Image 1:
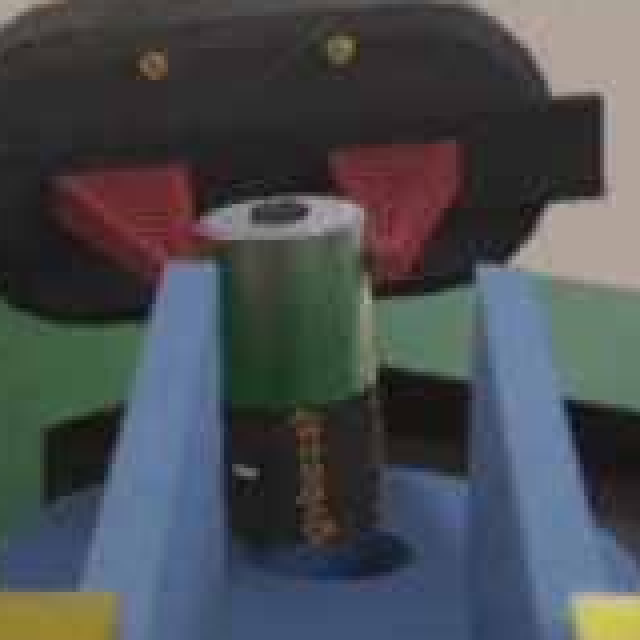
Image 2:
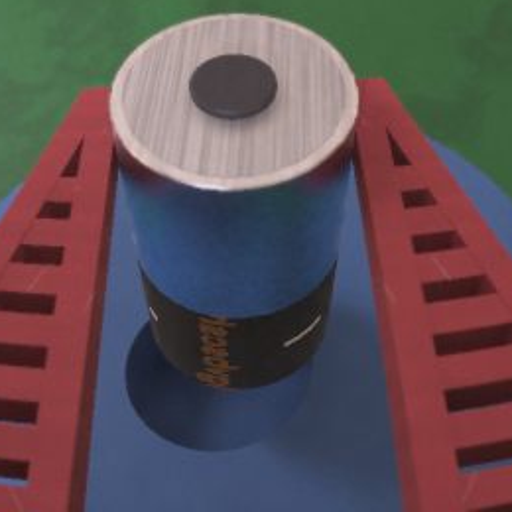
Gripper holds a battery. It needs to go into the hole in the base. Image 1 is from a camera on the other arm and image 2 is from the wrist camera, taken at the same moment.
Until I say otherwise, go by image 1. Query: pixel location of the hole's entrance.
[327, 550]
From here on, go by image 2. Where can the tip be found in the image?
[239, 314]
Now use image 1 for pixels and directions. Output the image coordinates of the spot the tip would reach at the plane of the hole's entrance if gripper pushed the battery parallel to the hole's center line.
[303, 562]
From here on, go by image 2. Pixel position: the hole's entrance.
[217, 367]
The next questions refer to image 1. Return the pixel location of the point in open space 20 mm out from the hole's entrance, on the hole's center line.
[331, 434]
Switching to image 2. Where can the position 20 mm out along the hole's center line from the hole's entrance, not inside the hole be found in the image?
[195, 318]
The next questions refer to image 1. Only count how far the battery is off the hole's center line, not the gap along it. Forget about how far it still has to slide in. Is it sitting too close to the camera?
Yes
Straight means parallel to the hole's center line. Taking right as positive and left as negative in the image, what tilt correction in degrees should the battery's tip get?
-6°
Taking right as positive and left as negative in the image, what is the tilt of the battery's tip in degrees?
6°
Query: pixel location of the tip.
[305, 517]
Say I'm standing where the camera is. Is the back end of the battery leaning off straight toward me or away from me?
Toward
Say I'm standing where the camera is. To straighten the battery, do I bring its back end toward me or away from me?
Away
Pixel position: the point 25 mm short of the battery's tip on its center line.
[293, 371]
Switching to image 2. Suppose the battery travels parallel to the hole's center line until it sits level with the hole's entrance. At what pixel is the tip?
[245, 333]
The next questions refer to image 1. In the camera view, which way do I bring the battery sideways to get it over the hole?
To the right
